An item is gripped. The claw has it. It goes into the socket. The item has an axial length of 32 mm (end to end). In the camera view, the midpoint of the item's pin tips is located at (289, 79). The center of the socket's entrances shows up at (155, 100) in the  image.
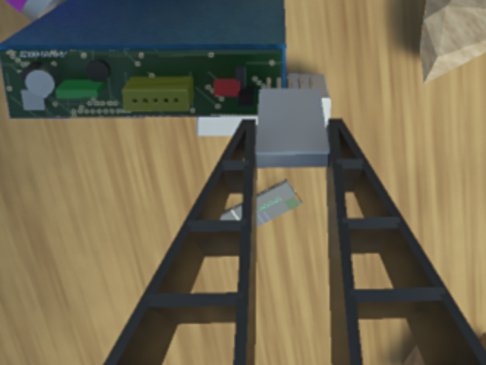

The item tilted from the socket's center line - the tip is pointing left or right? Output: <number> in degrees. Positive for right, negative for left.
-1
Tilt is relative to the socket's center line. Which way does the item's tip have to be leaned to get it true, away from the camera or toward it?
Away
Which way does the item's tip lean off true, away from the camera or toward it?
Toward
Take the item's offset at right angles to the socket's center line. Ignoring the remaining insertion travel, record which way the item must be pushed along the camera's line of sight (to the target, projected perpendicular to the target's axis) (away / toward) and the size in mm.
Away, 15.2 mm
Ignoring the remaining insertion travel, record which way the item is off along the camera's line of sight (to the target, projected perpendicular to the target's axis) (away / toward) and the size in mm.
Toward, 15.2 mm
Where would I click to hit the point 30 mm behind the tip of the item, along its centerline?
(292, 153)
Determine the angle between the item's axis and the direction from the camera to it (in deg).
28°
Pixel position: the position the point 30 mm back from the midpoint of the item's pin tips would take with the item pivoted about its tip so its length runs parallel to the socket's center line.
(292, 141)
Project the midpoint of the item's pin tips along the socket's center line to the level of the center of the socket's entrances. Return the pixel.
(289, 74)
